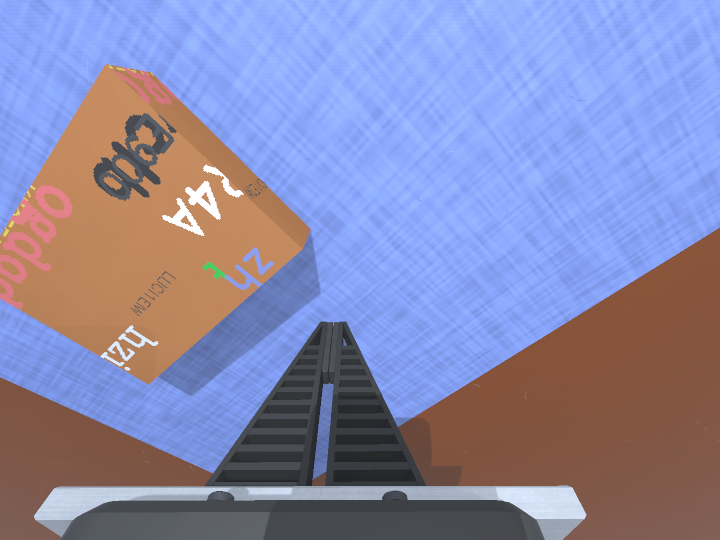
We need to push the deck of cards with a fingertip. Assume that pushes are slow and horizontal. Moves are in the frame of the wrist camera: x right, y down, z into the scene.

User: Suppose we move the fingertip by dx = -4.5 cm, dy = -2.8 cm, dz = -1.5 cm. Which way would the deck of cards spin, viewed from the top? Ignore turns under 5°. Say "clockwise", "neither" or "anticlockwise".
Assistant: anticlockwise

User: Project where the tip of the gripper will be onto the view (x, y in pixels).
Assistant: (198, 256)

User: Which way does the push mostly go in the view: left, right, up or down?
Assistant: left
